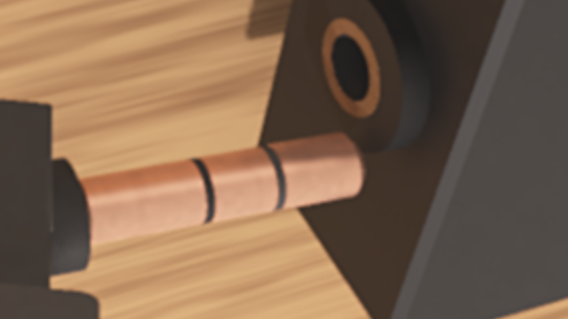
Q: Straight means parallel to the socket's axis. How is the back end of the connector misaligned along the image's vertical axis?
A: Tilted up

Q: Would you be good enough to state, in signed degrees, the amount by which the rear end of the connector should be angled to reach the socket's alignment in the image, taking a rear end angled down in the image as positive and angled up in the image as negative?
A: +3°

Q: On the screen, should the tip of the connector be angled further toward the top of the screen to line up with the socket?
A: Yes

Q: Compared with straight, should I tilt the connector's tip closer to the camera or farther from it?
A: Farther from the camera.

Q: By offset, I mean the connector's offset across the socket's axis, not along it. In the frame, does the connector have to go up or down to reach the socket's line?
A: It has to go up in the frame.
